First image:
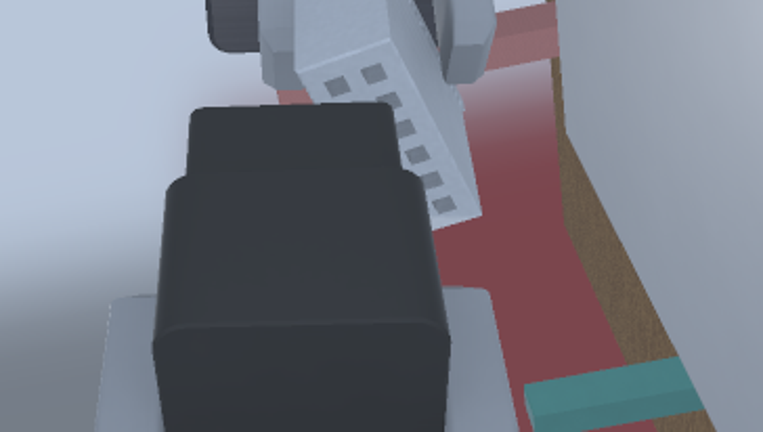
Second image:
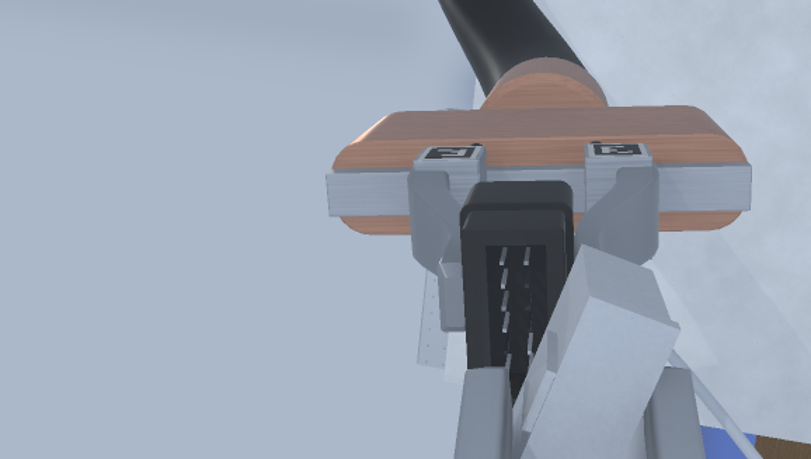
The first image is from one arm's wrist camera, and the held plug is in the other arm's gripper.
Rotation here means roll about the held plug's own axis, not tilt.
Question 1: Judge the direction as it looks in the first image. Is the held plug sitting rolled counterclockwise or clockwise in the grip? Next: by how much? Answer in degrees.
Counterclockwise, 22.8°

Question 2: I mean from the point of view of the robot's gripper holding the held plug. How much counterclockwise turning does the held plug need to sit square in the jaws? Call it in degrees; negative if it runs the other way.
22.8

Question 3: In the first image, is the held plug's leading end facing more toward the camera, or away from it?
Toward
